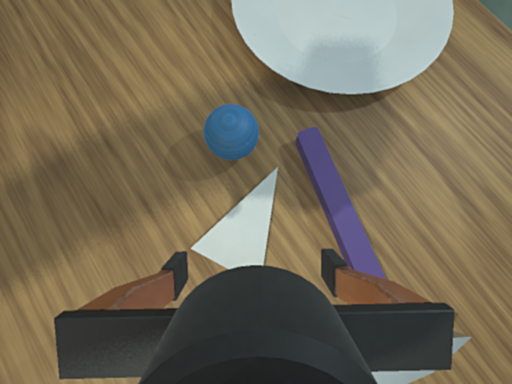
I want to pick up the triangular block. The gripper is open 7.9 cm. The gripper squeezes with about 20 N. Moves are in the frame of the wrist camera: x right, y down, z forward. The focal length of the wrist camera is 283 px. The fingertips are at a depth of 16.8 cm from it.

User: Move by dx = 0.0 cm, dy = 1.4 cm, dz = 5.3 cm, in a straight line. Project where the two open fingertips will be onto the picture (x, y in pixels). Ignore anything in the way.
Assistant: (204, 265) and (304, 263)

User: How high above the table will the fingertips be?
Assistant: 3.9 cm

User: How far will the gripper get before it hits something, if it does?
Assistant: All the way

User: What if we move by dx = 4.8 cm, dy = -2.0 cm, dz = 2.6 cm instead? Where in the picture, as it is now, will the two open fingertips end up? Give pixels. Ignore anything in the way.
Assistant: (267, 226) and (382, 223)

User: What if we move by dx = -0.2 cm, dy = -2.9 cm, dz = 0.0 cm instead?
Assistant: (185, 216) and (318, 214)

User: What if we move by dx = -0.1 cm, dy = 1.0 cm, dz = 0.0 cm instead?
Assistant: (186, 282) and (319, 279)

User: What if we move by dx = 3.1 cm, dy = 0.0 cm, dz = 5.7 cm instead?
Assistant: (244, 246) and (343, 245)

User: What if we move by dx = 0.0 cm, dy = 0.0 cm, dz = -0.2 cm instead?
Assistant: (187, 266) and (321, 263)

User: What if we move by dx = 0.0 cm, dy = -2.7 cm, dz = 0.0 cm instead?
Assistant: (188, 220) and (320, 217)

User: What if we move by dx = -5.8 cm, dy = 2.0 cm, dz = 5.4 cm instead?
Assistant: (130, 272) and (231, 270)

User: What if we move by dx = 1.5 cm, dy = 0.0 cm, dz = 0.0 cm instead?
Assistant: (212, 265) and (345, 263)
